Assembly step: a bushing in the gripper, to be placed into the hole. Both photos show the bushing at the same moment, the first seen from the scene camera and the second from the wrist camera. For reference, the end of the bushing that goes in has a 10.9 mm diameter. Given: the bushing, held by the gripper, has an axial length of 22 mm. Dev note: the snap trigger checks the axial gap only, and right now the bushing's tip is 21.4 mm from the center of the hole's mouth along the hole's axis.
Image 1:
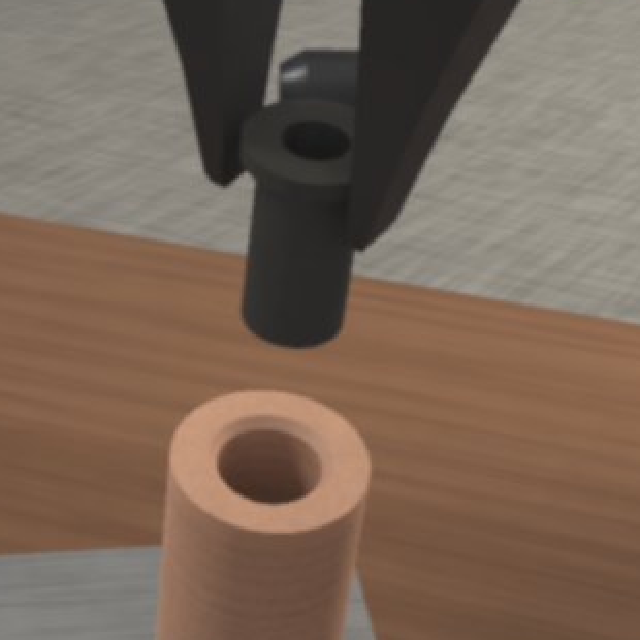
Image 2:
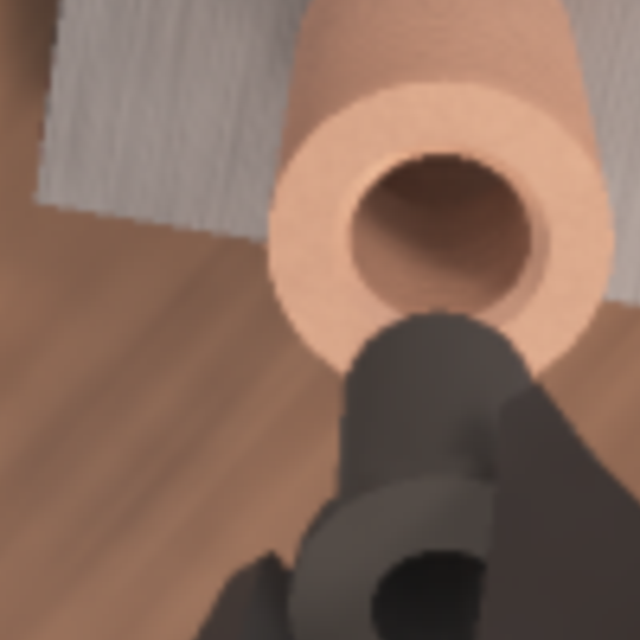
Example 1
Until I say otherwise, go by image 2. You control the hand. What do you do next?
It's lined up and straight, so push it straight in.
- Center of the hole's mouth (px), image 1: (270, 458)
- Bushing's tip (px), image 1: (292, 314)
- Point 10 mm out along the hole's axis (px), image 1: (278, 392)
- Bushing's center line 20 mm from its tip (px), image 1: (313, 158)
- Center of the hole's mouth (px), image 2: (440, 245)
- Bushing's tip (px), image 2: (438, 398)
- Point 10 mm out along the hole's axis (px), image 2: (442, 309)
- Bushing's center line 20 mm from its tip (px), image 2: (441, 586)
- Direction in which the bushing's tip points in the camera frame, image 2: [0.00, -0.45, 0.89]
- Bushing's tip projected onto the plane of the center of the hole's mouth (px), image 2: (435, 249)
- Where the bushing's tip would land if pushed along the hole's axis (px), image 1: (273, 460)
